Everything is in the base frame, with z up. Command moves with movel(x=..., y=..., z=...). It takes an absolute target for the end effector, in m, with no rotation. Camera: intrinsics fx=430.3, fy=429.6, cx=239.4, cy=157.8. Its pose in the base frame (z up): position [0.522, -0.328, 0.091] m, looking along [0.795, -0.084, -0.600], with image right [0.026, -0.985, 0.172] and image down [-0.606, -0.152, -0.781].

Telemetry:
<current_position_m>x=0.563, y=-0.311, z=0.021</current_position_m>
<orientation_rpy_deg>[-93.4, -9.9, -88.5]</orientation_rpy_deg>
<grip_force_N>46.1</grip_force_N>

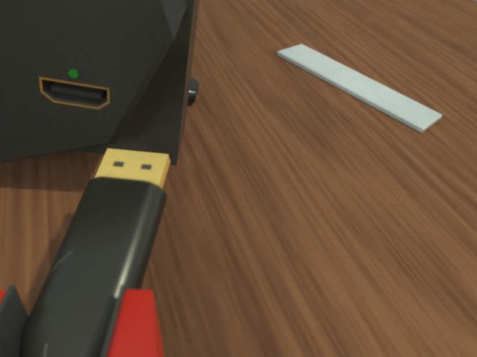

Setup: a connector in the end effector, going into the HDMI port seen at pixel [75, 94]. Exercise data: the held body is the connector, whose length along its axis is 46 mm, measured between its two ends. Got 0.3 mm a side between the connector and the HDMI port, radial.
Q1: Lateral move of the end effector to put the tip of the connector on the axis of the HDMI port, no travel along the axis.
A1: movel(x=0.563, y=-0.294, z=0.028)
